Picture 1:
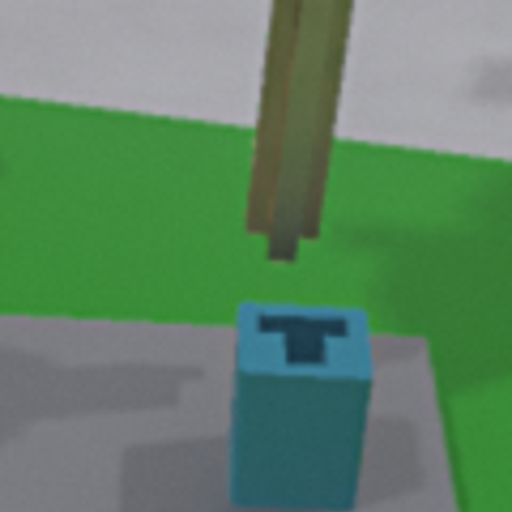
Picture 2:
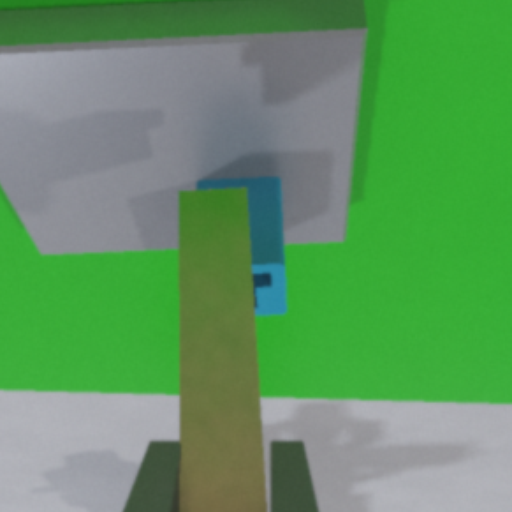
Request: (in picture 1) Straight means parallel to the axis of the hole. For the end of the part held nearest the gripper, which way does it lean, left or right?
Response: right
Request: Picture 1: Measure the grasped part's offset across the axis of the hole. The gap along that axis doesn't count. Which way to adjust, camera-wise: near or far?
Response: Near.
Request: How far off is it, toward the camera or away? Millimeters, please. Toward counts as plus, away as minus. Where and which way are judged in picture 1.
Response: -29 mm
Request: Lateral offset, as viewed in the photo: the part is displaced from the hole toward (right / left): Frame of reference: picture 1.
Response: Left
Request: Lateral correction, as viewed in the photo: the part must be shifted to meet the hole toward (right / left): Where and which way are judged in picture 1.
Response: Right
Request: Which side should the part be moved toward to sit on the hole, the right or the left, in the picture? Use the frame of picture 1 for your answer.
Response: right
